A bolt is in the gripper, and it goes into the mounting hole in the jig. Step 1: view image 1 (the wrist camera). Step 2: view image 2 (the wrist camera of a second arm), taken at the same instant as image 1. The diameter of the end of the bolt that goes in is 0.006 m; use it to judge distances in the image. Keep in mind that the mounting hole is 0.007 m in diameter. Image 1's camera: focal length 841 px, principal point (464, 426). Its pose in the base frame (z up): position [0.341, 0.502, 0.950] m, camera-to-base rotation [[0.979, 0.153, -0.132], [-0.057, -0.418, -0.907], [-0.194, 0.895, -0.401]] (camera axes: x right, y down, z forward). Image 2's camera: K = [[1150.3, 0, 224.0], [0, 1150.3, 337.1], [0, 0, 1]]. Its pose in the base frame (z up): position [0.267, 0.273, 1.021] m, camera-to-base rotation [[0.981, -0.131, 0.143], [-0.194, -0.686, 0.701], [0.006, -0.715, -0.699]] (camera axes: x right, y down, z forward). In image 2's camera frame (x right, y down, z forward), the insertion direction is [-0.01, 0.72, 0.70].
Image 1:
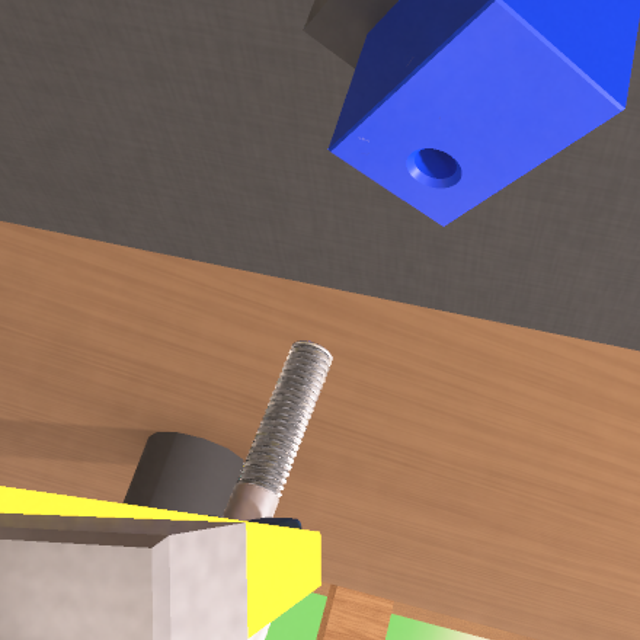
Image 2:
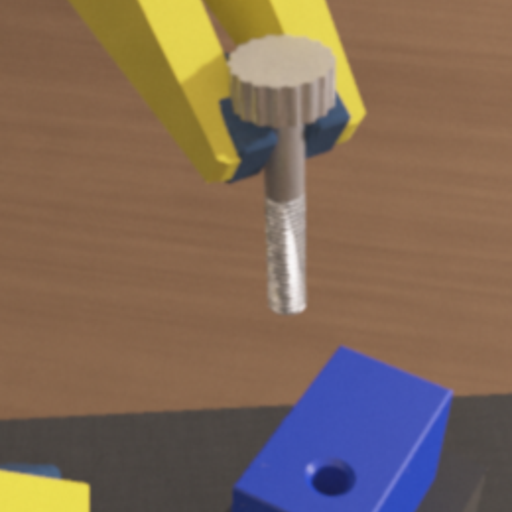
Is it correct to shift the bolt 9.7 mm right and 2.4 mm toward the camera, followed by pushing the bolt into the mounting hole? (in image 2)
Not yet. Tilt the bolt's back end 4° right, pivoting on its leading end. Then make that move, and slide it straight in.
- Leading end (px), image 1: (312, 351)
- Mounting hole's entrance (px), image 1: (434, 168)
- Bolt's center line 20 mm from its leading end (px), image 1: (261, 480)
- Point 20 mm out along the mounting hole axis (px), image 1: (406, 270)
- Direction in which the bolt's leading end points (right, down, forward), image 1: [0.25, -0.86, 0.44]
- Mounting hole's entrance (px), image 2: (330, 476)
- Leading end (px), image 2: (287, 304)
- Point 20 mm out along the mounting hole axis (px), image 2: (338, 401)
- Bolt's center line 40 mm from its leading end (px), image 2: (281, 78)
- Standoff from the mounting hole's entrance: 38.8 mm
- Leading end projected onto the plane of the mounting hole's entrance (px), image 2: (277, 461)
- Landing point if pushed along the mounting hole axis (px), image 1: (378, 139)
